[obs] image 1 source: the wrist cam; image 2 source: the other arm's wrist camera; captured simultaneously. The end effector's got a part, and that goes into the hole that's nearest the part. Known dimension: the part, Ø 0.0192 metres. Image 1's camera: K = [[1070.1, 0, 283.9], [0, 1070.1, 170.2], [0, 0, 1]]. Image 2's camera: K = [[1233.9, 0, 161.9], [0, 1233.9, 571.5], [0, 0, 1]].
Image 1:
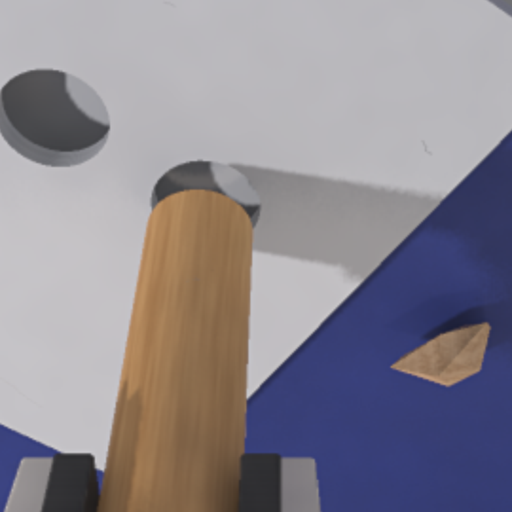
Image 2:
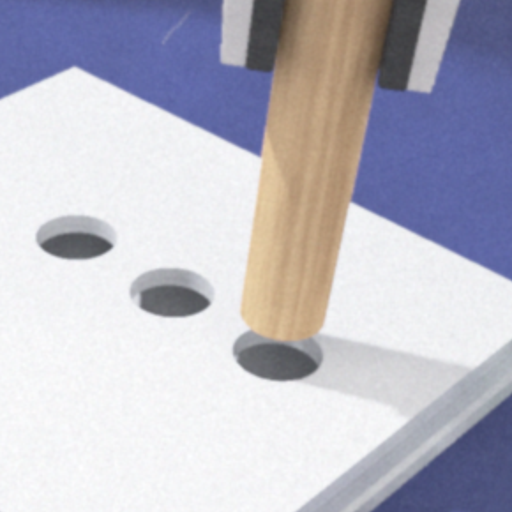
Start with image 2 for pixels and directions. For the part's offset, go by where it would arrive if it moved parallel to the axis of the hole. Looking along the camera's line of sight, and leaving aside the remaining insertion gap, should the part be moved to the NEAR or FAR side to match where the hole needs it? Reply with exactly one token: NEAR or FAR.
NEAR
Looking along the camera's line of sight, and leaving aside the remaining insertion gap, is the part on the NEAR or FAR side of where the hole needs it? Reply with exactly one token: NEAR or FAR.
FAR
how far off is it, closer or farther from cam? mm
farther, 1.3 mm
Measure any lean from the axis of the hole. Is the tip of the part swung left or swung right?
It's swung left.
